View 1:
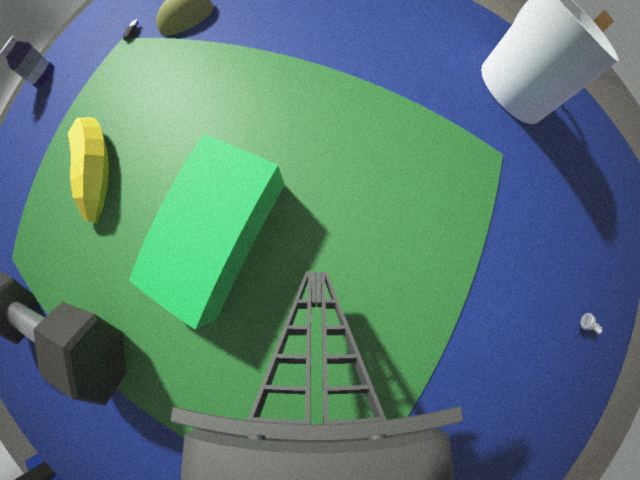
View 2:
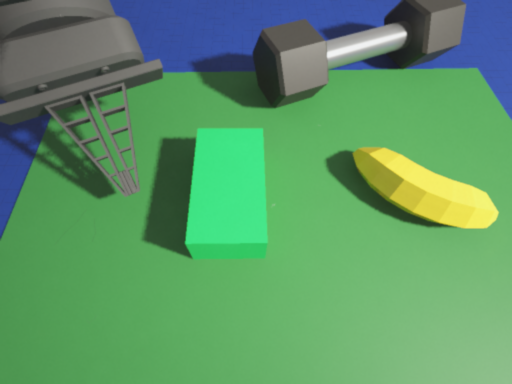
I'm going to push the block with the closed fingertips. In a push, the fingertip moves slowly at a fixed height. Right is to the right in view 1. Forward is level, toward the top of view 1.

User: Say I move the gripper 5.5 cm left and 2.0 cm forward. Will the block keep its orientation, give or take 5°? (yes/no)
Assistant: yes
